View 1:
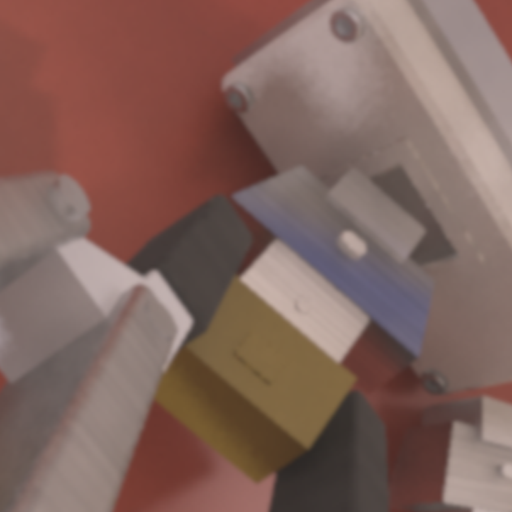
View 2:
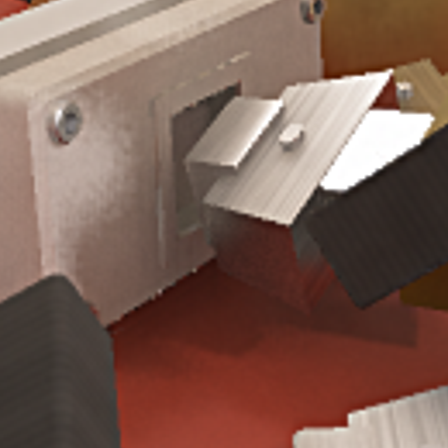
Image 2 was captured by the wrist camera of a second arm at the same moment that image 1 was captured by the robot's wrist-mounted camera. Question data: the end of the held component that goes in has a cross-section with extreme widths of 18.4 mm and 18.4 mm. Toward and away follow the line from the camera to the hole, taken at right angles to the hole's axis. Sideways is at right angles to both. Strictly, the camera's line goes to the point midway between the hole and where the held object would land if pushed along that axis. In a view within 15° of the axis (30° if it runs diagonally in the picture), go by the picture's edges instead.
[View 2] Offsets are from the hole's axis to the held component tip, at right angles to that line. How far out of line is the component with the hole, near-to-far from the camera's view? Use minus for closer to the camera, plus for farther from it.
-3.7 mm
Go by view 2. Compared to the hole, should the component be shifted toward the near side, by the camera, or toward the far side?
Toward the far side, 3.7 mm.
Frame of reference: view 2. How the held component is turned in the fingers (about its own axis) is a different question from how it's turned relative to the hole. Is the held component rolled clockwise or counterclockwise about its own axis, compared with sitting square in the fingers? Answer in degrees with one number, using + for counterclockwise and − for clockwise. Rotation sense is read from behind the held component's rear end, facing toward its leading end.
18
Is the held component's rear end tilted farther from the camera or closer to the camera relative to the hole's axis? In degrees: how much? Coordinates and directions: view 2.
Farther, 3°
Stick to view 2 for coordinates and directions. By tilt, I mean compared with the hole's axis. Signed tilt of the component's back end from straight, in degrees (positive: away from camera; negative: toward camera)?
+3°
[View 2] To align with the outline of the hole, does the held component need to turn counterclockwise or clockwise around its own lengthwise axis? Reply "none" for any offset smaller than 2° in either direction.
Clockwise
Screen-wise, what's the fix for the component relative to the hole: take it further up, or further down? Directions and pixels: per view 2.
Take it further up on the screen.
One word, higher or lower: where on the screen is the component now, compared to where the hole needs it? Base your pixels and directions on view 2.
lower
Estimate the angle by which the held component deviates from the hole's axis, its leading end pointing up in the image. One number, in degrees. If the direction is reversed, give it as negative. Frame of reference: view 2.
-1
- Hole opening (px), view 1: (390, 227)
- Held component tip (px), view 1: (368, 221)
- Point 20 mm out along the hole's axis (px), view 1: (339, 282)
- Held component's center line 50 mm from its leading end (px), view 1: (225, 396)
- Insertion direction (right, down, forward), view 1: [0.49, -0.57, 0.66]
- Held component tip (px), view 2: (218, 170)
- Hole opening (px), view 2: (210, 158)
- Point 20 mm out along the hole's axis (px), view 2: (310, 174)
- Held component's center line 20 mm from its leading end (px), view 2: (324, 184)
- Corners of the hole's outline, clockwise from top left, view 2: (172, 118), (239, 84), (245, 195), (180, 235)
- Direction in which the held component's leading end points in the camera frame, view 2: [-0.81, -0.07, 0.59]
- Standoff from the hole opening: 4.3 mm
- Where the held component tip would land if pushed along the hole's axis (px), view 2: (197, 167)
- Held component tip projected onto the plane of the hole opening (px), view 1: (378, 210)
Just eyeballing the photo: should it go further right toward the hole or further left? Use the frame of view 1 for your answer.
It should go further right.
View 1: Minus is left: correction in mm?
4.0 mm
